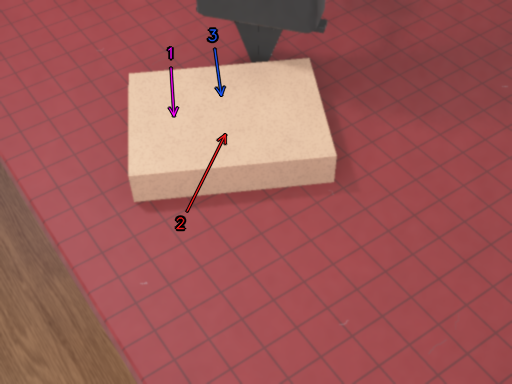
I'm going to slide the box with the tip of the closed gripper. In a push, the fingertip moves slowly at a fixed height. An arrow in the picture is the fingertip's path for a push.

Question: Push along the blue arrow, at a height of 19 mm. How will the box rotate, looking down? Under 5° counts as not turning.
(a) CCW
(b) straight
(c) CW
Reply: b
